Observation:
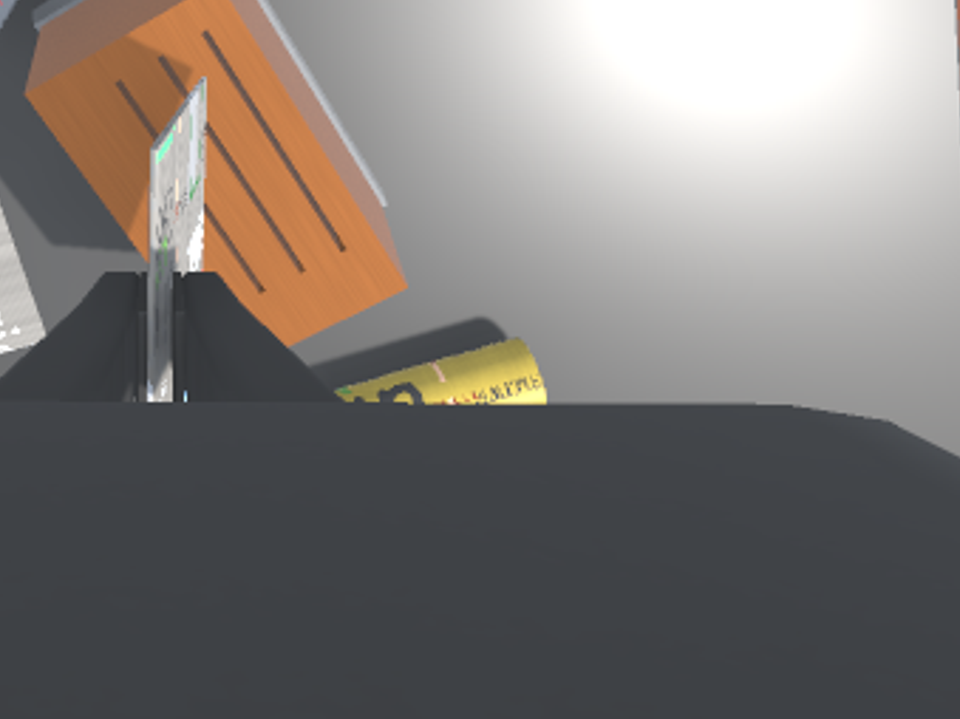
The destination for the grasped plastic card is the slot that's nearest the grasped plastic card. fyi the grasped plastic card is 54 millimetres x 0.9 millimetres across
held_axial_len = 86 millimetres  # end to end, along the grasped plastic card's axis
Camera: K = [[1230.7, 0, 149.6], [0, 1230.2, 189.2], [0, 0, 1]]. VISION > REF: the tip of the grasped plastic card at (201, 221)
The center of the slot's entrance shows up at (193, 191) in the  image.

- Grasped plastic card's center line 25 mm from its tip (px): (190, 252)
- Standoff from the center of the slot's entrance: 10.4 mm
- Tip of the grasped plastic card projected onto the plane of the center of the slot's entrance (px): (199, 194)
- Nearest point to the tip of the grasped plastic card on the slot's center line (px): (194, 218)

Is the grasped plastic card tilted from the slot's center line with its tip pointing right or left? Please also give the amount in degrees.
Right, 4.8°

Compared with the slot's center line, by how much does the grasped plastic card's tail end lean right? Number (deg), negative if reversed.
-4.8

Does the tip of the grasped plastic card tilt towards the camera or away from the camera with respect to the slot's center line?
Away

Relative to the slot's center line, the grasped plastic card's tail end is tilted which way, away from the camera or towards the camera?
Towards

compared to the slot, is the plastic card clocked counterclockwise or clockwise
clockwise
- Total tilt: 18.3°
